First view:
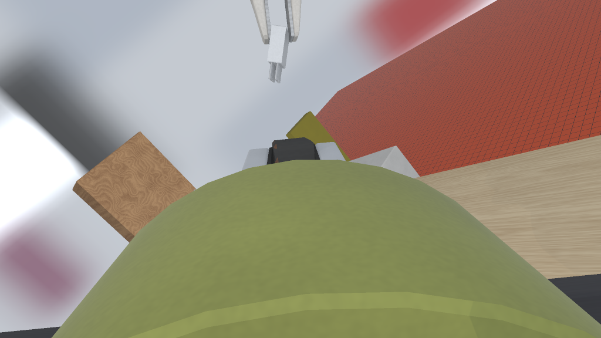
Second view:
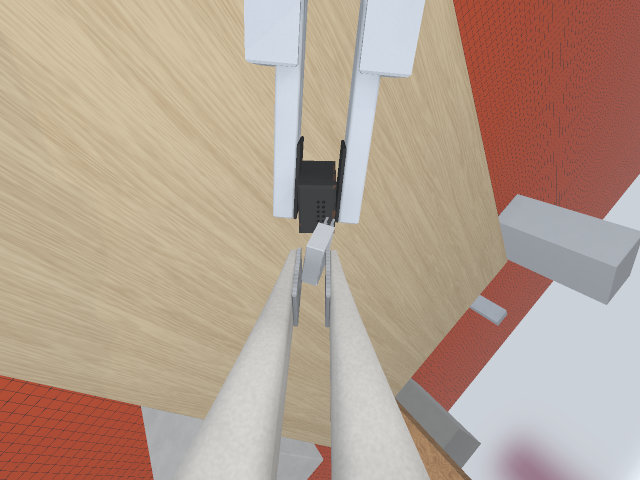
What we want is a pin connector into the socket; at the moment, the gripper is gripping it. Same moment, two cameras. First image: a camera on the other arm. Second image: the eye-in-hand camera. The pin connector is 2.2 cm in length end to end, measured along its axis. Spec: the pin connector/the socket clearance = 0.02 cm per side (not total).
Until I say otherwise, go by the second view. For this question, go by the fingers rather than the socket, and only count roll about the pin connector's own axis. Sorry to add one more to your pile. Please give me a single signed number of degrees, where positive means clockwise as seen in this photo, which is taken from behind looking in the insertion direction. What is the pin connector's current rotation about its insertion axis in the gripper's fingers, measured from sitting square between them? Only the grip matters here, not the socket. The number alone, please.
9
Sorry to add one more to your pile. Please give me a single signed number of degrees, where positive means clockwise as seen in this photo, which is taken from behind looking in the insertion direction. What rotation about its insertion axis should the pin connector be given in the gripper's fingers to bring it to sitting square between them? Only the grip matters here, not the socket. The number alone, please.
-9
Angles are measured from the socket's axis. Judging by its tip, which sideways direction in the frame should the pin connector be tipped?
Left
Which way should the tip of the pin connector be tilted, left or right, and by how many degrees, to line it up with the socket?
Left, 14 degrees
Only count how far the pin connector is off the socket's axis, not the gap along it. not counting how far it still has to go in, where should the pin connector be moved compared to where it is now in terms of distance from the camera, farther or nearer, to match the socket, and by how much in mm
farther, 7.7 mm
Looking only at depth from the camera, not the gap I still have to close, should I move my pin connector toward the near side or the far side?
Toward the far side.
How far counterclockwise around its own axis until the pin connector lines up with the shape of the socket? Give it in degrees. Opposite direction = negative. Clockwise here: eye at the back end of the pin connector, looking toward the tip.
+9
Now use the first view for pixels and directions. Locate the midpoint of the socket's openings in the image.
(286, 140)
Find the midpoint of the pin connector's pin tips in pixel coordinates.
(274, 81)
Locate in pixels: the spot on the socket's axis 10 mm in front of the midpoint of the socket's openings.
(284, 119)
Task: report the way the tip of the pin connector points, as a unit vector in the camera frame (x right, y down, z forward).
[-0.14, 0.98, 0.12]
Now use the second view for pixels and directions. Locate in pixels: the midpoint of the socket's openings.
(320, 214)
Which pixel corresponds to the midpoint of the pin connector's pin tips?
(327, 232)
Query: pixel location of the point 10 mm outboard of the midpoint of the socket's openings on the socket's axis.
(320, 225)
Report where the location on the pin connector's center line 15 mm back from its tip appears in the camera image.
(317, 255)
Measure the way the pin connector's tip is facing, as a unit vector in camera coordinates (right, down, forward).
[0.26, -0.55, 0.79]
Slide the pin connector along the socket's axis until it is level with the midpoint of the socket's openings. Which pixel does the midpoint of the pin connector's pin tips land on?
(327, 199)
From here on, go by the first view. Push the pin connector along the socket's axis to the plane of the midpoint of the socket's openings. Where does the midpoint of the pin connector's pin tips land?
(281, 142)
